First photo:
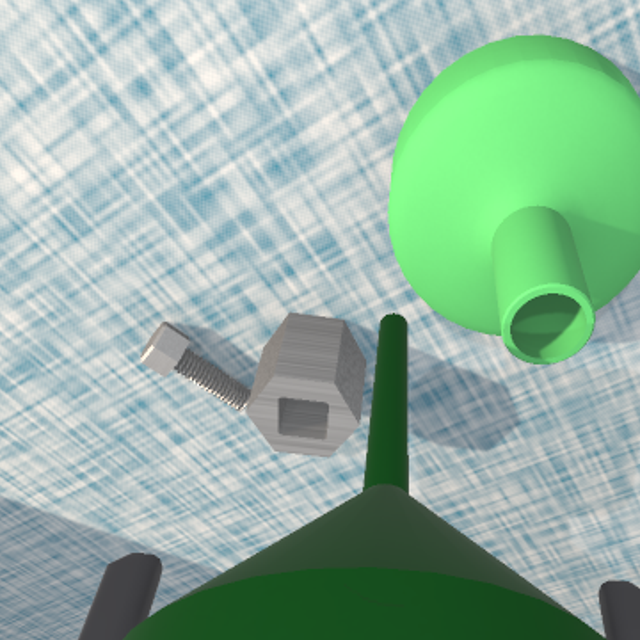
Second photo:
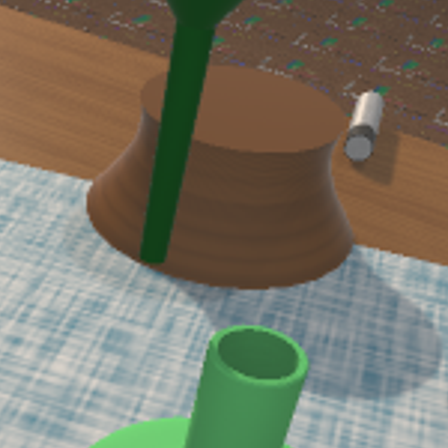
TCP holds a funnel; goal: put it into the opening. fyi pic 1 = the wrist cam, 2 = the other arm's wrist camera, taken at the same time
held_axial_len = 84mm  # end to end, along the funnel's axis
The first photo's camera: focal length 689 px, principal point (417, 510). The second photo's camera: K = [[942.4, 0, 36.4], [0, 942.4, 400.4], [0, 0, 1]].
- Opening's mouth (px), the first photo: (548, 327)
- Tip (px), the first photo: (393, 325)
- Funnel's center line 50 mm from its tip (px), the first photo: (383, 544)
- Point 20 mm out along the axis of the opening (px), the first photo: (562, 396)
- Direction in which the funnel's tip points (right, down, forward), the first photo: [0.00, -0.74, 0.68]
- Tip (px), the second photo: (152, 256)
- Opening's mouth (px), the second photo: (258, 353)
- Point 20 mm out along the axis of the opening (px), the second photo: (287, 251)
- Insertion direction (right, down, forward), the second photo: [-0.07, 0.75, 0.66]
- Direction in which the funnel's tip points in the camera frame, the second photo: [-0.08, 0.75, 0.66]
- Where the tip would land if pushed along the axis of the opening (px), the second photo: (149, 272)
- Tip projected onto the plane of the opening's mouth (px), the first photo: (394, 315)

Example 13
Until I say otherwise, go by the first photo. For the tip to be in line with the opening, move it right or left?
Right

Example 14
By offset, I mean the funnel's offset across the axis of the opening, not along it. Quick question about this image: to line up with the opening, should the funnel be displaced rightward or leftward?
It should be displaced rightward.

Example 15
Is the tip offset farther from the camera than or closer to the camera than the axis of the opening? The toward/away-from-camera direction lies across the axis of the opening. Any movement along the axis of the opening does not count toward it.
Closer
